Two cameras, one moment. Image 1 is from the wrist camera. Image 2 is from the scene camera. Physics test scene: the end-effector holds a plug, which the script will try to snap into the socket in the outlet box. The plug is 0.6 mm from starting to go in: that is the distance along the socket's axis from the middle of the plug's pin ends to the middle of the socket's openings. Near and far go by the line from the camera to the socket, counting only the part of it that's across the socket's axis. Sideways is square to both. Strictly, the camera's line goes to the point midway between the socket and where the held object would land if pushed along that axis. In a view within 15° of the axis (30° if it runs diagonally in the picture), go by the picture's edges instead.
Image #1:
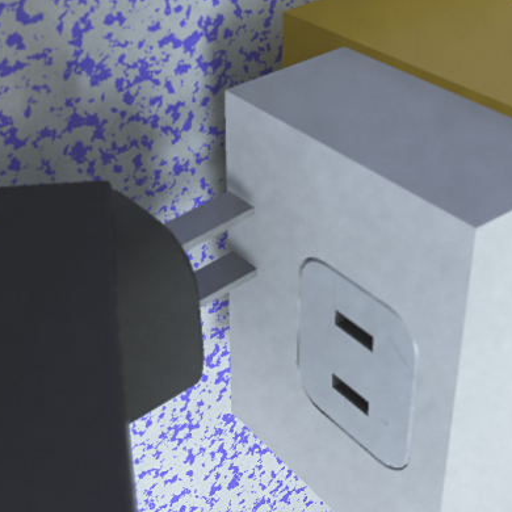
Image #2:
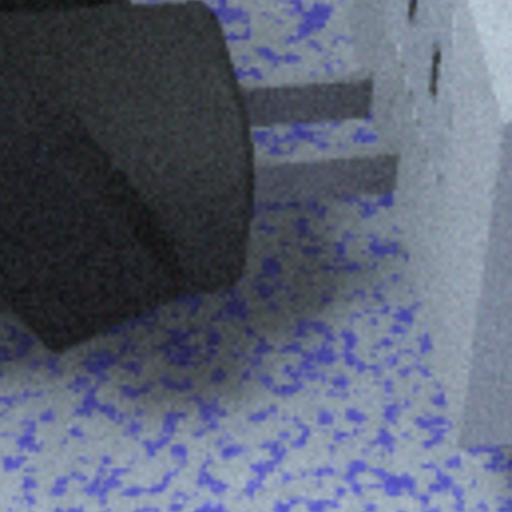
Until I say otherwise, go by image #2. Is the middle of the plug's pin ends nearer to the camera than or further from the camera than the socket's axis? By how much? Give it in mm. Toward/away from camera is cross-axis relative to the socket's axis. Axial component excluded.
24.4 mm further
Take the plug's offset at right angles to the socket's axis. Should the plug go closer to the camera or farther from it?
Closer
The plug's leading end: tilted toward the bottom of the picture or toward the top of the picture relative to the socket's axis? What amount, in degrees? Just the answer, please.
1.0° up
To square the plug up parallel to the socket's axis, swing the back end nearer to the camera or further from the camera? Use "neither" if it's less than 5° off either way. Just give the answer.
neither
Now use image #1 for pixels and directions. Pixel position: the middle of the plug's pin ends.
(244, 232)
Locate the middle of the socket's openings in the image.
(351, 363)
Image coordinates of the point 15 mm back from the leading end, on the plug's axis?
(172, 271)
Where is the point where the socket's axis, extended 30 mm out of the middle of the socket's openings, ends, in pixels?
(190, 450)
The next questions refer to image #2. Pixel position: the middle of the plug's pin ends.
(383, 131)
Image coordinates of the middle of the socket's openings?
(424, 33)
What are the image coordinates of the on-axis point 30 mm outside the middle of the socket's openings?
(153, 48)
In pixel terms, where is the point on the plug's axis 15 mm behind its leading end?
(257, 141)
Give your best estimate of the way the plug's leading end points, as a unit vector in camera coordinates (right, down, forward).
[0.94, -0.06, 0.32]
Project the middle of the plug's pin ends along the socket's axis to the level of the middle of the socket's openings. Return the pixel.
(388, 130)
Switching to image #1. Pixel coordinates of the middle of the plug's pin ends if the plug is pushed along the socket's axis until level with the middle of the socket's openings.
(247, 231)
